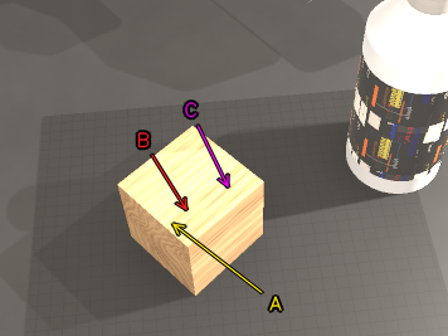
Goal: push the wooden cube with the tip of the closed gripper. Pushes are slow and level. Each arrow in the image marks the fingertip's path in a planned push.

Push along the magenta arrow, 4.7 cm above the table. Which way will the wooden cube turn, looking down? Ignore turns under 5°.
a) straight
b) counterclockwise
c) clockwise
c
